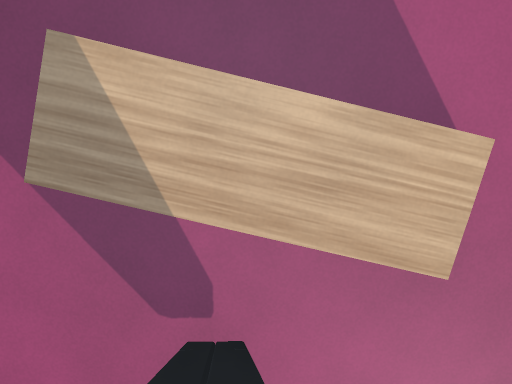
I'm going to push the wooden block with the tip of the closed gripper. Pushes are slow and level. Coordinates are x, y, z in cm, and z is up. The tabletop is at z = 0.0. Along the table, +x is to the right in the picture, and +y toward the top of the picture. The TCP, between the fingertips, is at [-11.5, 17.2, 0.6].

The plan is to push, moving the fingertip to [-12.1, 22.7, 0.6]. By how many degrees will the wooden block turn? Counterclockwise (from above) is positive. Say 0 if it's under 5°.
-27

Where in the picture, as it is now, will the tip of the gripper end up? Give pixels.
[182, 127]

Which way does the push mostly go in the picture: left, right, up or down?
up

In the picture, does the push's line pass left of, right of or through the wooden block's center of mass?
Left of it
